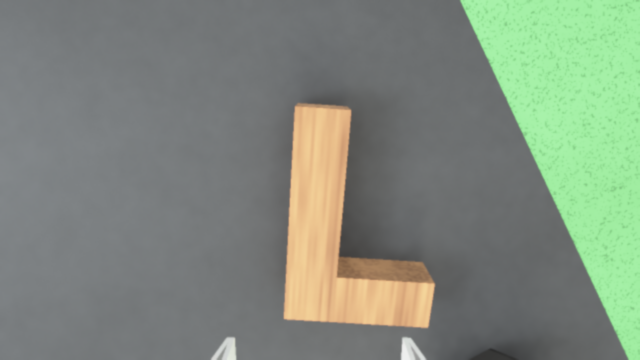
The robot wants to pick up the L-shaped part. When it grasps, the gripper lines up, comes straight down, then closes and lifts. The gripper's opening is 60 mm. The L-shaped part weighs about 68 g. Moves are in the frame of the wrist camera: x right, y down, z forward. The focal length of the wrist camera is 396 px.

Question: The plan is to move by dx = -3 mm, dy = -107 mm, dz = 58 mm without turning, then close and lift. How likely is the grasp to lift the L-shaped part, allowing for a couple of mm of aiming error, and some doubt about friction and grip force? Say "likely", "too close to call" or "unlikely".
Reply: too close to call

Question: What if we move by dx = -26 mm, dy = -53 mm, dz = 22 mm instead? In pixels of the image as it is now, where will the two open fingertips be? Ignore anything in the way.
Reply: (184, 202) and (328, 203)
